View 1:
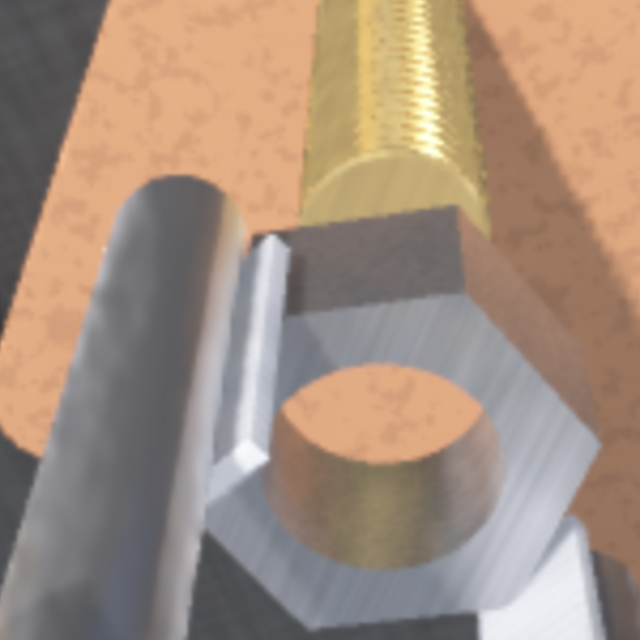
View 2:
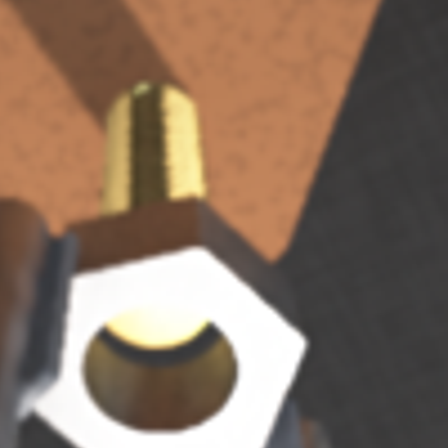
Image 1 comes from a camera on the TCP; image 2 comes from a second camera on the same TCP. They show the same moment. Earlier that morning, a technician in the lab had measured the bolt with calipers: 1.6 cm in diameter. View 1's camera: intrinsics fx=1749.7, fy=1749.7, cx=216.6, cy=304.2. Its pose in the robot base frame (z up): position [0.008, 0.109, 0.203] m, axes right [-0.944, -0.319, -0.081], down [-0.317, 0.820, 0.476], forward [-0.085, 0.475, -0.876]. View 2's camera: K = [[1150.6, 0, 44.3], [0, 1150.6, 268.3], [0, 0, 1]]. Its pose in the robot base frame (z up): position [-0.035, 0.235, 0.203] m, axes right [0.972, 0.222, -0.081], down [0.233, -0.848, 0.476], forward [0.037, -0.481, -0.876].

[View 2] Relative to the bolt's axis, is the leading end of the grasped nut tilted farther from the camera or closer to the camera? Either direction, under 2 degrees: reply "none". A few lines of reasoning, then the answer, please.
If it were straight, the grasped nut would be seen about 30° from end-on
It's seen about 30° from end-on
Its back end leans 30 - 30 = 0°
So: none
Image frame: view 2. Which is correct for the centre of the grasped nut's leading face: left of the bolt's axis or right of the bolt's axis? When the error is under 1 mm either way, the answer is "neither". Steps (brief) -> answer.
Leading end at (159, 305), bolt at (154, 295)
Gap along the axis ≈ 11.5 mm
Pushed straight on, it lands at (158, 258)
Its miss has a component of 4.1 px right
Scale that way ≈ 8.12 px/mm
Offset = 4.1 / 8.12 = 0.5 mm
So: neither
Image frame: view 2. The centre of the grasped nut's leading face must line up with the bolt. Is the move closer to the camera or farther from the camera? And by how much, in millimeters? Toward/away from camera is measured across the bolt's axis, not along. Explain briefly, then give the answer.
View 2: leading end at (159, 305), bolt at (154, 295)
View 1: leading end at (381, 369), bolt at (393, 240)
Let g be the gap along the axis, d the offset away from view 2's camera, and s the offset to the right in view 2
s ≈ 0.5 mm
In view 2 it looks 1.2 mm out along the axis: 0.5 g + 0.87 d = 1.2
In view 1 it looks 9.7 mm out along the axis: 0.44 g - 0.89 d - 0.1 s = 9.7
Solving: g = 11.5 mm, d = -5.3 mm
So: 5.3 mm farther
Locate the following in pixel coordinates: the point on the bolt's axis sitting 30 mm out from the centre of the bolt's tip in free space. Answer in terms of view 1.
(397, 447)
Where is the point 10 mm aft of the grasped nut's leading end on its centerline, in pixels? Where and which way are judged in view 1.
(381, 442)
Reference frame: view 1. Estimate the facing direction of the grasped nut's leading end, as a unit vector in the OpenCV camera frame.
[0.08, -0.48, 0.88]
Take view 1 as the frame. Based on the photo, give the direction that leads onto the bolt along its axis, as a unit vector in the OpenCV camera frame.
[0.08, -0.48, 0.88]
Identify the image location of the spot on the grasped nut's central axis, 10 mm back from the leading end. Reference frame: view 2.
(159, 353)
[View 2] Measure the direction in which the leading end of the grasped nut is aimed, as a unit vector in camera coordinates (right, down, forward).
[0.08, -0.48, 0.88]
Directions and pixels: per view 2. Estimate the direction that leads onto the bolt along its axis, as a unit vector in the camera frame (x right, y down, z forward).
[0.08, -0.48, 0.88]
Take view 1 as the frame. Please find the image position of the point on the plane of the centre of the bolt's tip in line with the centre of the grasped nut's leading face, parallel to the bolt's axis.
(381, 297)
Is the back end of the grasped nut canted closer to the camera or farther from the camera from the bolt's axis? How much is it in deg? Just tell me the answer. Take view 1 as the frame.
0 degrees
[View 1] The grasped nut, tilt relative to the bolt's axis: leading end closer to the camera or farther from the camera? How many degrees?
0 degrees
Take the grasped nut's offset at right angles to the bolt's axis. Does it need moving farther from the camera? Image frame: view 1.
No.
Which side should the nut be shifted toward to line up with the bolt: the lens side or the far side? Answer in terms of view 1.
the lens side
